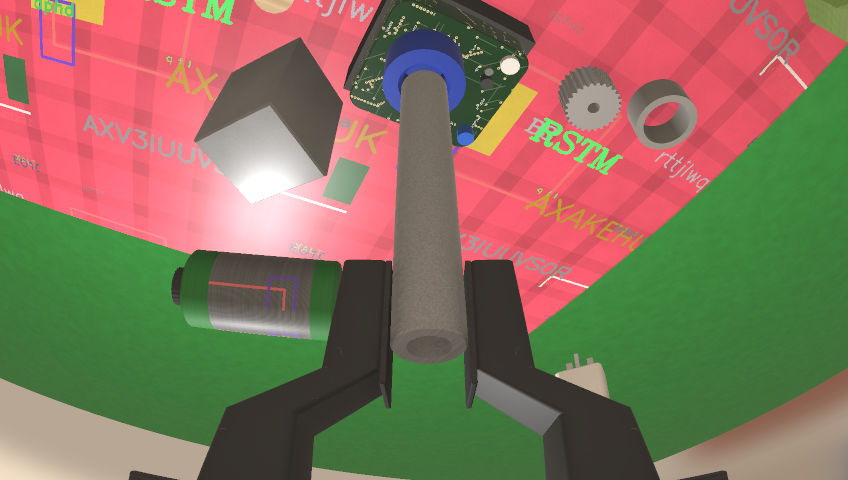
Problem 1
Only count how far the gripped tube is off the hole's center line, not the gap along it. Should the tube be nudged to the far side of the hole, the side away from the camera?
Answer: Yes
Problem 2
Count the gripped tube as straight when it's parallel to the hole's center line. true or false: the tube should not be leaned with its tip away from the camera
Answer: true
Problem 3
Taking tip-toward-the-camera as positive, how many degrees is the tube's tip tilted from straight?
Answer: -2 degrees
